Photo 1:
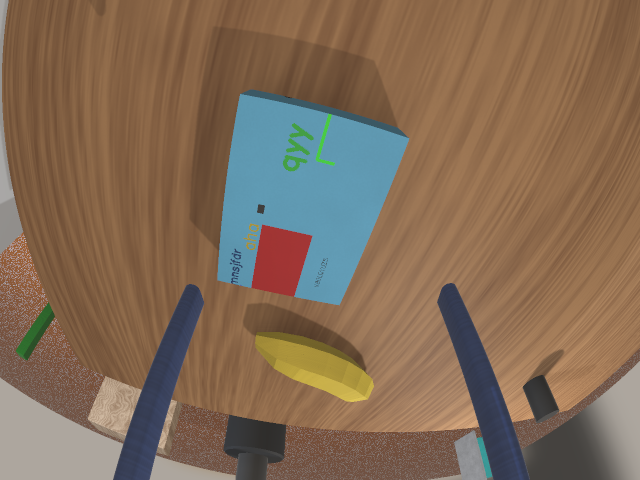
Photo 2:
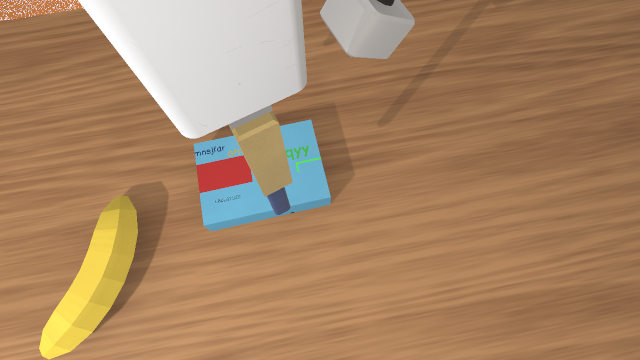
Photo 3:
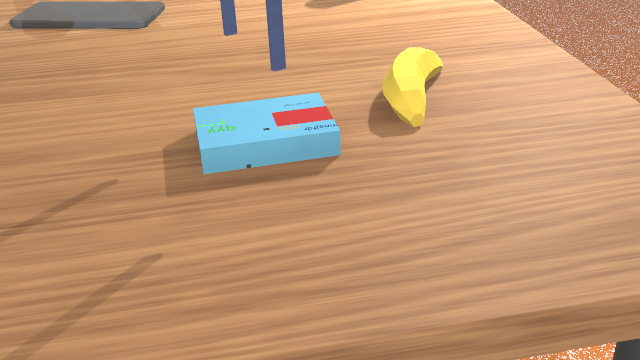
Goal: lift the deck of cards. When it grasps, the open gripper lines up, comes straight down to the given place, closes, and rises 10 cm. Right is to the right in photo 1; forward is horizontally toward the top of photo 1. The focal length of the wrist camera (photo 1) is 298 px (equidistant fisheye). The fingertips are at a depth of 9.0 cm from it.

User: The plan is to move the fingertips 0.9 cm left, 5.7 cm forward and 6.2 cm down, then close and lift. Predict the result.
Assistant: A finger catches its edge, and pushes it aside.

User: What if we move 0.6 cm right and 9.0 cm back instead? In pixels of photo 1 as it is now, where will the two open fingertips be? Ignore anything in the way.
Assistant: [261, 411] and [401, 408]

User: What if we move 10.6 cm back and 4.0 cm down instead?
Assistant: [262, 365] and [377, 365]

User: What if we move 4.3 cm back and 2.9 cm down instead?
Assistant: [241, 315] and [399, 315]

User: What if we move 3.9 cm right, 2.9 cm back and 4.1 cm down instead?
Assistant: [322, 280] and [469, 276]
